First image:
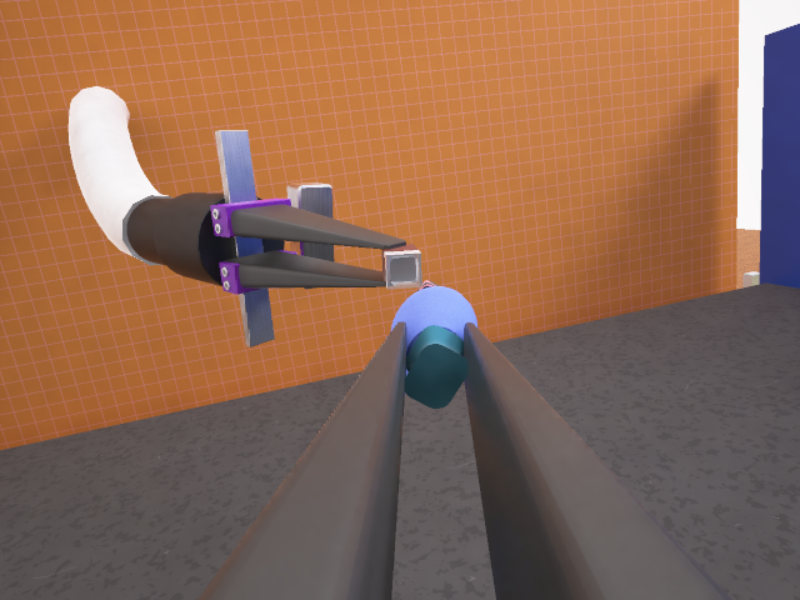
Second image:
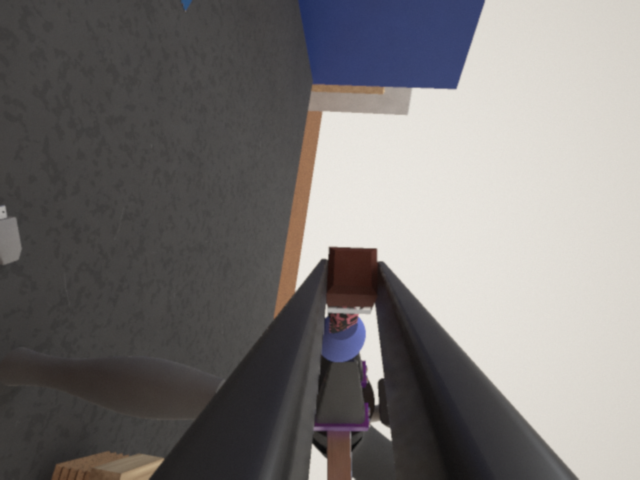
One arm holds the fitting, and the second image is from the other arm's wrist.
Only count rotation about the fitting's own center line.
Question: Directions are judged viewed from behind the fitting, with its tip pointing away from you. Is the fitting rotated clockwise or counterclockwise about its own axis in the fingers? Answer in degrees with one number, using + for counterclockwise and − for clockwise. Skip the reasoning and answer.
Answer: -29
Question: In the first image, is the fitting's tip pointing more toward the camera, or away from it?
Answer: away
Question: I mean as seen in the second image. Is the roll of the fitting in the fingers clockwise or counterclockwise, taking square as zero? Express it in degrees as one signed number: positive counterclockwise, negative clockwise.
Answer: 29
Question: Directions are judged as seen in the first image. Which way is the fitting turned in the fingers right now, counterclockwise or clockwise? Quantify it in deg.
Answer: clockwise, 29 degrees
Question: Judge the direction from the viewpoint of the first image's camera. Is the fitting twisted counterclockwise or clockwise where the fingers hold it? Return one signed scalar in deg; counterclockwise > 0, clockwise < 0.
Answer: -29
